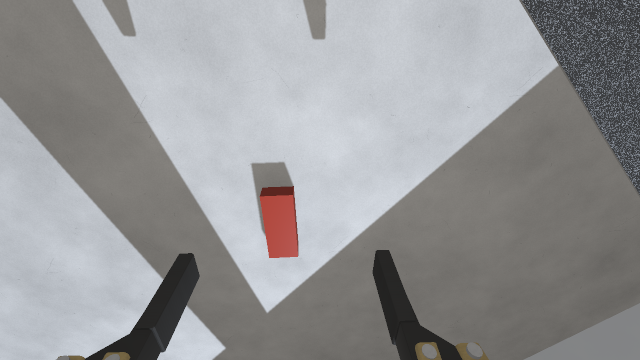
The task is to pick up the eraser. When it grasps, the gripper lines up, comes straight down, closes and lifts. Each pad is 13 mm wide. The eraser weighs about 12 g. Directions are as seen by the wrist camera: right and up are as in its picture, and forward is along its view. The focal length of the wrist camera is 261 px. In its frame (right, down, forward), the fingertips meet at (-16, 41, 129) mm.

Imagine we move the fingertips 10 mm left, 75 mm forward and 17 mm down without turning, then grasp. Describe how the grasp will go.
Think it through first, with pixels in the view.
Open fingertips: (230, 254) and (342, 253)
Their height above the table: 7 mm
Way in: clear.
The fingers overlap it by 5 mm from their tips.
Width at the pads: 21 mm
Once gripped, the pads press on it head-on.
Weight: about 12 g
Center of mass: (281, 223), 26 mm horizontally from the middle of where it's gripped
The pads can hold that.
Answer: It's held firmly, and lifts cleanly.

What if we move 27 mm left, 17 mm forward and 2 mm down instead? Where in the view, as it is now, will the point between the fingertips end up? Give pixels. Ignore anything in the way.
(243, 257)

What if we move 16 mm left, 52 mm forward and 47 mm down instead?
(272, 307)

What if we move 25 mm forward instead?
(292, 249)

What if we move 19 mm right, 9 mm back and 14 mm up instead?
(324, 239)

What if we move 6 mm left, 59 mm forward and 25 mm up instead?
(288, 202)

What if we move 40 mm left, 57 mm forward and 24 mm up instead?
(240, 203)

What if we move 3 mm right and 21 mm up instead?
(292, 220)
